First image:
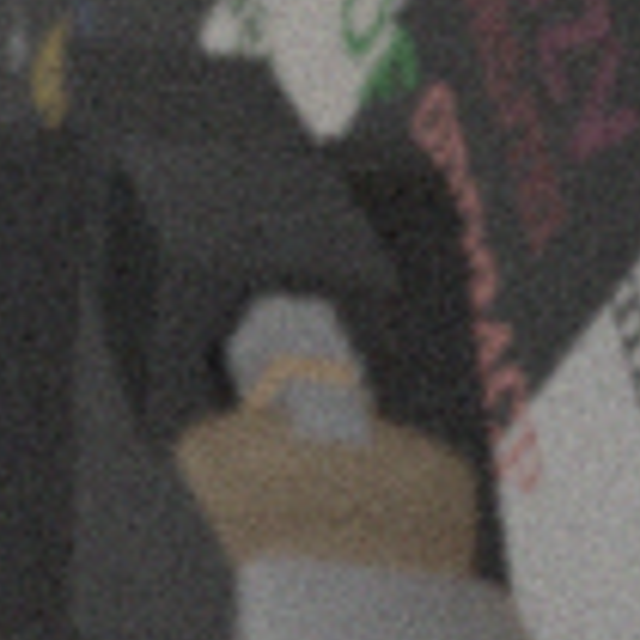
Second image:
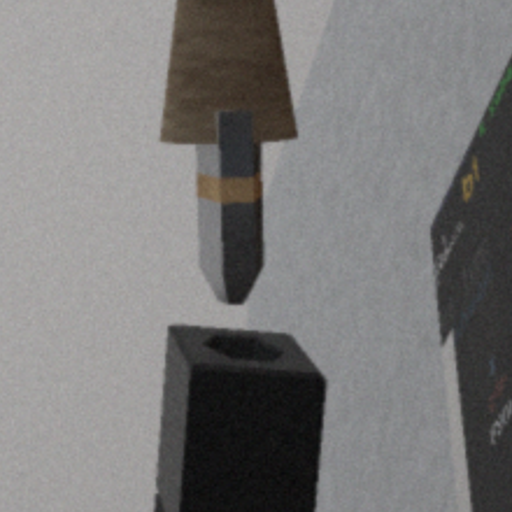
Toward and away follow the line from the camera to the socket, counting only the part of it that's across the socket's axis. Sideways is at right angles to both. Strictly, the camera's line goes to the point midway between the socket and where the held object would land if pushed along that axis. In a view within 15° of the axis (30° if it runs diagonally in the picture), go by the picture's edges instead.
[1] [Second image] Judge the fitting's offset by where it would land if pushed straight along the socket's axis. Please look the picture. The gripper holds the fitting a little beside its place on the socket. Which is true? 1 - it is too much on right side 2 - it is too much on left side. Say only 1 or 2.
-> 2
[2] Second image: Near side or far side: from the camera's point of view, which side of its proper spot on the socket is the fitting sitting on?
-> Far side
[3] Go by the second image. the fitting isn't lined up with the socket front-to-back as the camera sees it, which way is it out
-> back, away from the camera
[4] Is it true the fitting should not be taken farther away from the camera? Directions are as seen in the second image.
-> Yes
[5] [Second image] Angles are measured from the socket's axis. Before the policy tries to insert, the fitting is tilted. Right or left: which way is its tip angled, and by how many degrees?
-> Right, 5 degrees
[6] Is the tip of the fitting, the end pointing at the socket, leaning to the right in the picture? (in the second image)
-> Yes
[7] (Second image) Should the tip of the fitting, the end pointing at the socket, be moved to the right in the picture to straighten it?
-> No
